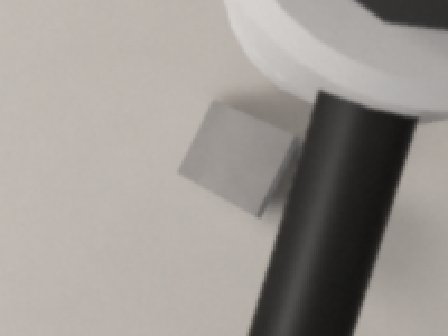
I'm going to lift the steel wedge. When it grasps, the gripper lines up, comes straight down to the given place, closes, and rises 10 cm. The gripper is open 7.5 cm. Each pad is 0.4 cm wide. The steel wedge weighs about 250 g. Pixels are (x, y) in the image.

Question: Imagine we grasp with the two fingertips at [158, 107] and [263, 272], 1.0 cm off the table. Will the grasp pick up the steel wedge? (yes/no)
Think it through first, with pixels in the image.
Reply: Way in: clear.
The fingers overlap it by 1.9 cm from their tips.
They meet a corner or a slope.
That's too steep for friction to hold.
Answer: no
